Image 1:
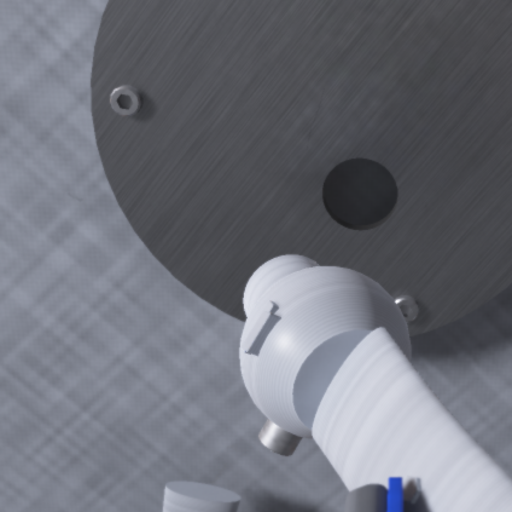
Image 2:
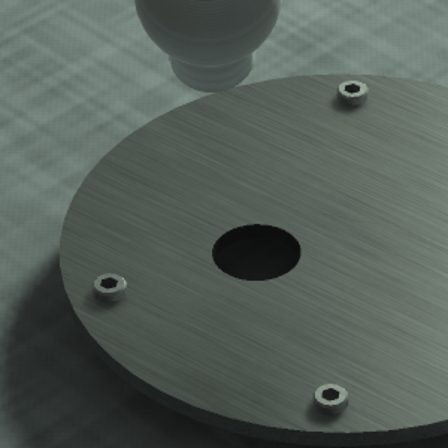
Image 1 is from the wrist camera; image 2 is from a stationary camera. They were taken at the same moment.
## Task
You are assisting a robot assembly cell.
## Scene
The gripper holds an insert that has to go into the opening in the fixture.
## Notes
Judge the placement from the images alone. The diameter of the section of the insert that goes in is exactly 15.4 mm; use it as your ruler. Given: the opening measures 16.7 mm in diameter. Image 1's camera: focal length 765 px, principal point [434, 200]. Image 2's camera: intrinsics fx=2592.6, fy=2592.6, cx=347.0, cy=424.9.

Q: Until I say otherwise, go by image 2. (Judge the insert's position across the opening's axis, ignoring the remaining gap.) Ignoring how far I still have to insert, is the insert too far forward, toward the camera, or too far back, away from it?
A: It's too far back.
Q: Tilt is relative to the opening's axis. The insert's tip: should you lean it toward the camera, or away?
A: toward
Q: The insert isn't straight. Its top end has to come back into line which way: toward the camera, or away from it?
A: away
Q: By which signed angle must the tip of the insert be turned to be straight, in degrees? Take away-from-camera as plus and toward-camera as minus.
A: -24°
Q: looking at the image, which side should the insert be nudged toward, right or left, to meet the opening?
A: right
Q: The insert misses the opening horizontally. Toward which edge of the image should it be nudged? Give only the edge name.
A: right
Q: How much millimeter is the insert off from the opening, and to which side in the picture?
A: 6.9 mm to the left
